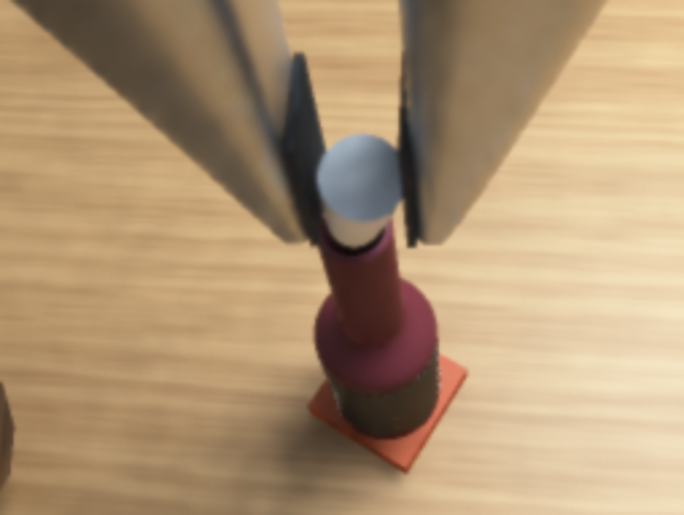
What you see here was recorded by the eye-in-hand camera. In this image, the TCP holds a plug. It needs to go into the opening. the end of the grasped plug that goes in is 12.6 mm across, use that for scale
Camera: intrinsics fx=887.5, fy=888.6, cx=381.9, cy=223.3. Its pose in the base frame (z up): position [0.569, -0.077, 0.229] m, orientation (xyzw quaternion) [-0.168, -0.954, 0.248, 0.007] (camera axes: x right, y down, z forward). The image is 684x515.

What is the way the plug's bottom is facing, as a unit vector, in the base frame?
[0.00, -0.37, -0.93]
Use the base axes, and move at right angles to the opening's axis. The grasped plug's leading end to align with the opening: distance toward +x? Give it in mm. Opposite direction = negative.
0.4
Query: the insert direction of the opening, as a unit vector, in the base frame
[0.00, 0.00, -1.00]
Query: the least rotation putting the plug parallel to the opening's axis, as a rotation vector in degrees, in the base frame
[22, 0, 0]
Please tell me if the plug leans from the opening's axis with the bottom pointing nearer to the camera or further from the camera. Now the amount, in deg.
22 deg further
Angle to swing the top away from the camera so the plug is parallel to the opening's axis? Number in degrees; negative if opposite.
22
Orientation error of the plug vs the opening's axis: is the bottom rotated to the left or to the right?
Left
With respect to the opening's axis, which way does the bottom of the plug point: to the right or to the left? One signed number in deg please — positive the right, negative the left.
-3
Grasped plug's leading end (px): (354, 220)
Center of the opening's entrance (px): (353, 227)
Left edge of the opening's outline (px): (321, 233)
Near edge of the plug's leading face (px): (359, 245)
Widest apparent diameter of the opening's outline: 65 px
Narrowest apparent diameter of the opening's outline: 56 px
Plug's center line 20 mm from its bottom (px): (357, 204)
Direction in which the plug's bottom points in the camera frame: [-0.06, 0.14, 0.99]
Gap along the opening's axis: 3.7 mm
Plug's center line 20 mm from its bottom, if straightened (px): (343, 166)
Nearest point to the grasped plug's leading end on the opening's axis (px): (351, 218)
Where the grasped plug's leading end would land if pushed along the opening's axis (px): (356, 229)
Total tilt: 22 deg
